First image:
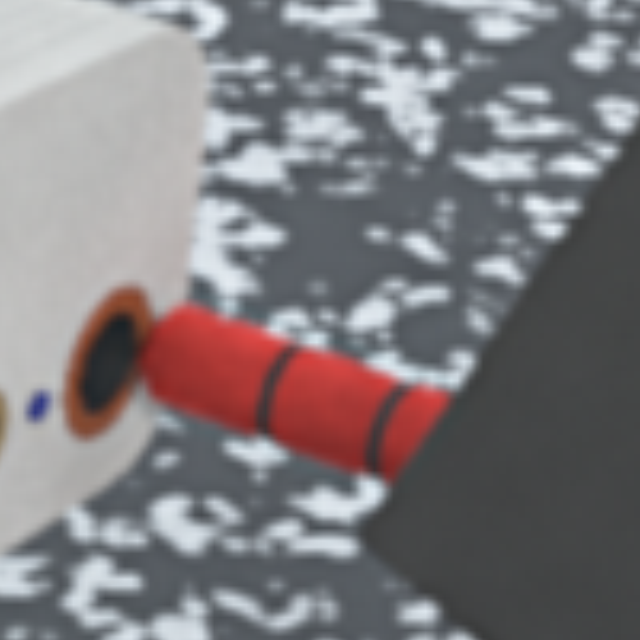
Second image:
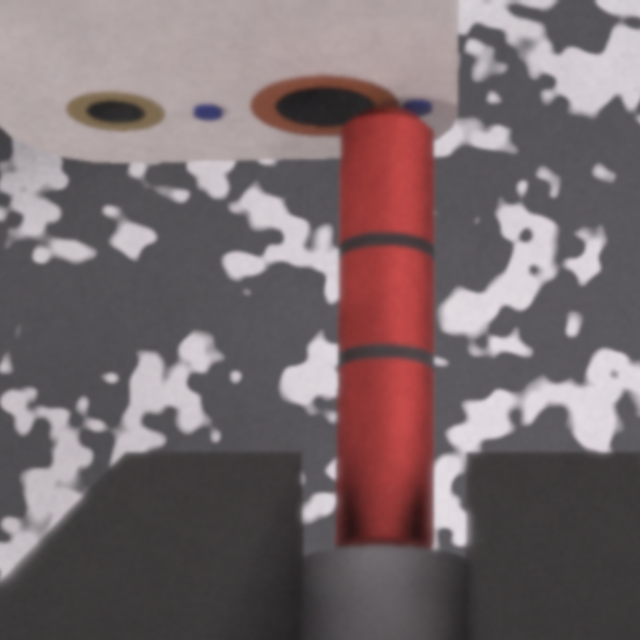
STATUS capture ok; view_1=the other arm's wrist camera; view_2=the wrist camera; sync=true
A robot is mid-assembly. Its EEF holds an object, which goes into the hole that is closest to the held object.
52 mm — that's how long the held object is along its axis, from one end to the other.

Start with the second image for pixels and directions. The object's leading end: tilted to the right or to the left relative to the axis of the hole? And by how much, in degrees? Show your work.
Leading end at x=387, y=121
30 mm back along its center line: x=384, y=560
If it were straight, that would be at x=395, y=562
The difference has a component of 11.6 px to the left
At about 15.56 px/mm, that's 11.6 / 15.56 = 0.7 mm
Its tail end leans asin(0.7 / 30) = 1° that way, so its leading end points to the right
Final answer: Right, 1°
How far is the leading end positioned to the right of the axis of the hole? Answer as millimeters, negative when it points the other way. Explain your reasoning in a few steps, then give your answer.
Leading end at x=387, y=121, hole at x=325, y=107
Gap along the axis ≈ 1.1 mm
Pushed straight in, it lands at x=387, y=106
Its miss has a component of 61.9 px to the right
Scale that way ≈ 14.87 px/mm
Offset = 61.9 / 14.87 = 4.2 mm
Final answer: 4.2
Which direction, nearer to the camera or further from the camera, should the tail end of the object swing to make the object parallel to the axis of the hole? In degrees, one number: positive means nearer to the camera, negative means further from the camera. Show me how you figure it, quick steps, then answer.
Leading end at x=387, y=121
30 mm back along its center line: x=384, y=560
If it were straight, that would be at x=395, y=562
The difference has a component of 1.9 px nearer to the camera
At about 2.18 px/mm, that's 1.9 / 2.18 = 0.9 mm
Its tail end leans asin(0.9 / 30) = 2° that way, so its leading end points further from the camera
Final answer: -2
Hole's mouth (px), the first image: x=108, y=362
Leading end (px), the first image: x=159, y=348
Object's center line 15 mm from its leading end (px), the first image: x=371, y=423
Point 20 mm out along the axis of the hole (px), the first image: x=398, y=473
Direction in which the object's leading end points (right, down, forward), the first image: [-0.78, -0.24, 0.57]
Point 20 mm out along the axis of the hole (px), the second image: x=329, y=396
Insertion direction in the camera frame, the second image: [-0.02, -0.99, 0.15]
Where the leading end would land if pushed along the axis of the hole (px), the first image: x=144, y=342
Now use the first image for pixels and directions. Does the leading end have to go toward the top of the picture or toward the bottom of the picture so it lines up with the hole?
Down
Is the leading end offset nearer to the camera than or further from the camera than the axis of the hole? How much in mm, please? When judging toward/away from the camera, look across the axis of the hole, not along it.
Further, 3.7 mm
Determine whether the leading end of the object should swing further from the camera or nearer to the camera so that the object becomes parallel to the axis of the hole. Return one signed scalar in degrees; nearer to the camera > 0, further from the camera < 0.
2
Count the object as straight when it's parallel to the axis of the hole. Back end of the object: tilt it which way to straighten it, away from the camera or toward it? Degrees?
Away from the camera, 2°
